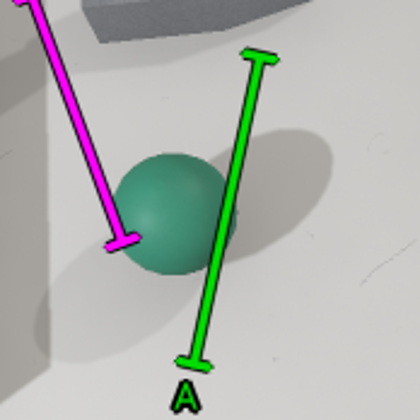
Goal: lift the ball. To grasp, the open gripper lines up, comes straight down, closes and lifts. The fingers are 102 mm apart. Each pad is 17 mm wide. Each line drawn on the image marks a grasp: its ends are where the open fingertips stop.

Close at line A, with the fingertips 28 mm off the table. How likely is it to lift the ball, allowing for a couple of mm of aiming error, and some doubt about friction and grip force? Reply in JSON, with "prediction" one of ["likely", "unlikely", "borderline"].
{"prediction": "unlikely"}
